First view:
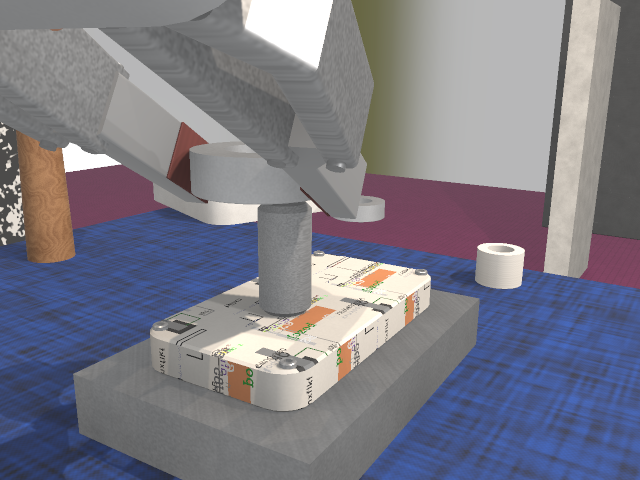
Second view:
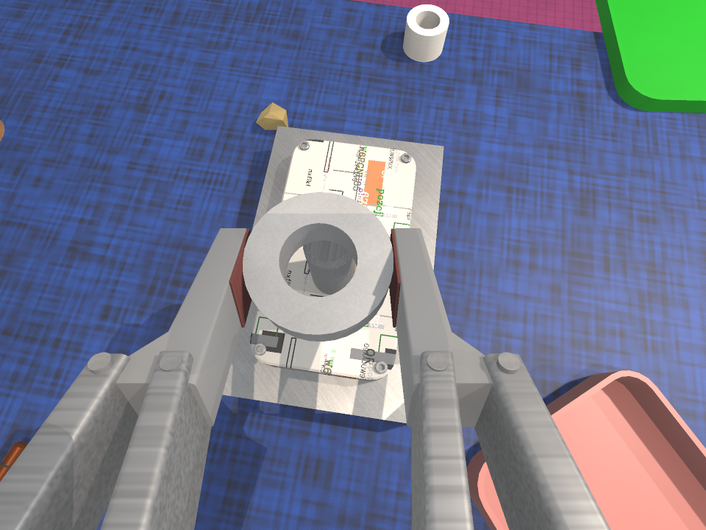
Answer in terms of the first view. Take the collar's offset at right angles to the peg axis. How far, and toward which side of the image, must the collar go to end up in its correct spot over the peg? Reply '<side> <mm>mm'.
right 7.7mm
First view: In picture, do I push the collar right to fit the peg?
Yes
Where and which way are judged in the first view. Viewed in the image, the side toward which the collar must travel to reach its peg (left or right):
Right
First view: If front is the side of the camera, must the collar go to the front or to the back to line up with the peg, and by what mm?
To the back, 11.2 mm.
